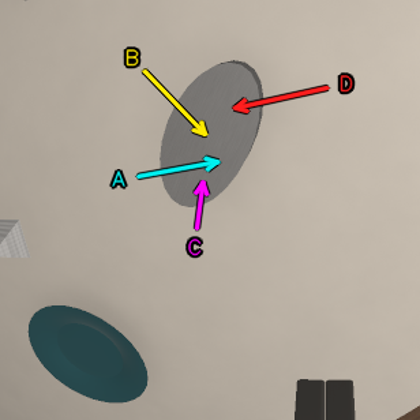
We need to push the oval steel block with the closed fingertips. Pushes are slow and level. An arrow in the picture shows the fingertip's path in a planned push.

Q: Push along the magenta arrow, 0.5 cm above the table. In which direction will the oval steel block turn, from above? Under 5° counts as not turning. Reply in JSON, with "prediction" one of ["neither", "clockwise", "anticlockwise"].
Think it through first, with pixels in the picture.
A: The push goes from [197, 228] to [202, 182].
In the picture, it goes mostly up.
The center of mass is at [209, 136].
The push's line passes through the center of mass.
Pushing up, through the center of mass, slides it with almost no turn.
Answer: {"prediction": "neither"}
